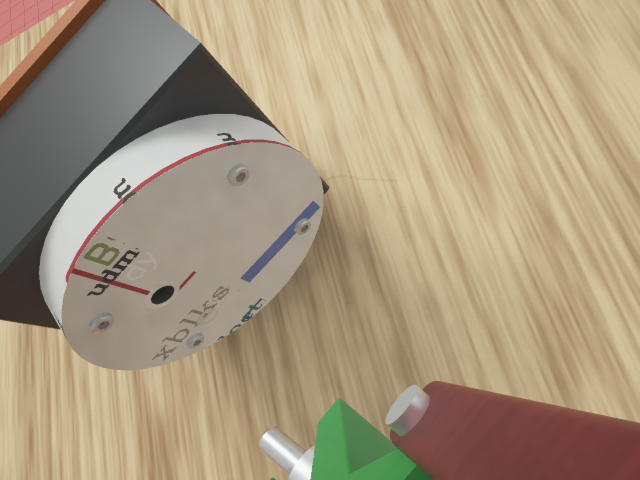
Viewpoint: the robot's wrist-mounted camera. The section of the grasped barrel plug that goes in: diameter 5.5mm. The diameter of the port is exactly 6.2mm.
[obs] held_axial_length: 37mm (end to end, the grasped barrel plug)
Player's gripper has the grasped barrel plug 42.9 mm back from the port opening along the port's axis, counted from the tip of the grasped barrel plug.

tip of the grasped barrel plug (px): (266, 436)
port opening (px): (162, 294)
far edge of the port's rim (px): (166, 300)
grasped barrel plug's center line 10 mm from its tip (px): (302, 466)
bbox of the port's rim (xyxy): [150, 285, 174, 304]
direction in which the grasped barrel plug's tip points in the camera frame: [-0.75, -0.37, 0.56]
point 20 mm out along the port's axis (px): (206, 355)
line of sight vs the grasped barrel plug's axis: 63°
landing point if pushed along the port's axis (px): (163, 294)
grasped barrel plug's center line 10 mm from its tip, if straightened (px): (296, 477)
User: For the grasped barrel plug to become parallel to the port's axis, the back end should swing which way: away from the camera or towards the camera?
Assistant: away
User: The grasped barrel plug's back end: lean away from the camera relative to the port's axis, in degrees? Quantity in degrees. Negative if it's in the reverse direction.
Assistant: -12
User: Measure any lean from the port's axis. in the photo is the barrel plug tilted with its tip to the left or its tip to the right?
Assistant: left
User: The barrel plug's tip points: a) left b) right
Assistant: a
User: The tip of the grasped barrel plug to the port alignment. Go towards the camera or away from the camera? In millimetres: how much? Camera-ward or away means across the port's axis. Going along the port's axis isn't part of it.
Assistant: 0 mm
